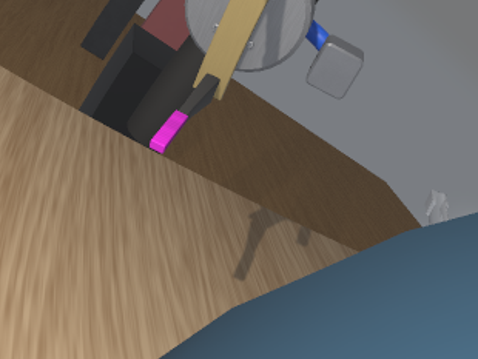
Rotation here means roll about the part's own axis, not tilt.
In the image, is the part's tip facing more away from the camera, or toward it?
Away
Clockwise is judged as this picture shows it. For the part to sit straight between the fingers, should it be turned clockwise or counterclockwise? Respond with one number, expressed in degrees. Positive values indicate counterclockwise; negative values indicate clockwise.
23.3
